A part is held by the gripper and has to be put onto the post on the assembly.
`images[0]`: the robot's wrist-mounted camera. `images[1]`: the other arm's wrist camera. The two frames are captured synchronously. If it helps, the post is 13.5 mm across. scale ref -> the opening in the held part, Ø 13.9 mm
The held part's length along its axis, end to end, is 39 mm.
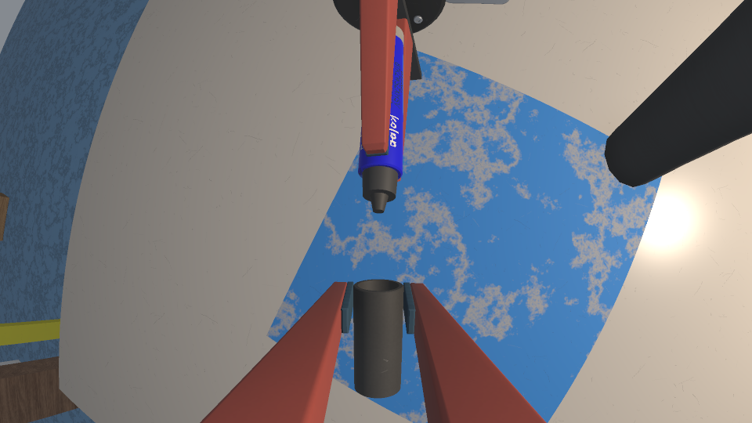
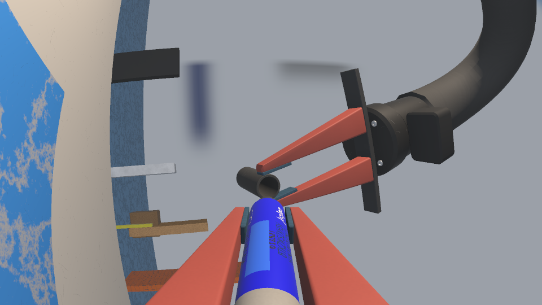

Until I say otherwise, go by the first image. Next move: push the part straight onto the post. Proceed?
Not yet. Swing the part's rear end 2° left and 25° to the near side, pivoting on its leading end. Move the part 1.2 mm left and 1.3 mm to the far side. Then guide it straight on.

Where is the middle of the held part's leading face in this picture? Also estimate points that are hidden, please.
(378, 285)

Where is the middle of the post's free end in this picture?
(378, 211)

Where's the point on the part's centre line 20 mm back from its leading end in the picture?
(378, 339)

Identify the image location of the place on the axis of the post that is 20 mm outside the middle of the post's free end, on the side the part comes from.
(375, 265)

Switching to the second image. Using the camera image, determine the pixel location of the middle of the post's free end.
(267, 203)

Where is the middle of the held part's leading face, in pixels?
(268, 187)

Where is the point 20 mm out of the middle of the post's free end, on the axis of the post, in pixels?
(267, 192)

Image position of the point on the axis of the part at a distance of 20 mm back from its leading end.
(256, 181)

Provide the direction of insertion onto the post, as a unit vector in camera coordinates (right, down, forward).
[0.00, 0.15, -0.99]

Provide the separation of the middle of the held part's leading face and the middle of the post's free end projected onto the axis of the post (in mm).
26.9

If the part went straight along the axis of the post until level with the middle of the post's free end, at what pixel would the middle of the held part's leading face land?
(269, 201)

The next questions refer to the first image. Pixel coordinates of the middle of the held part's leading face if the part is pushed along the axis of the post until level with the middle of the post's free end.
(381, 210)
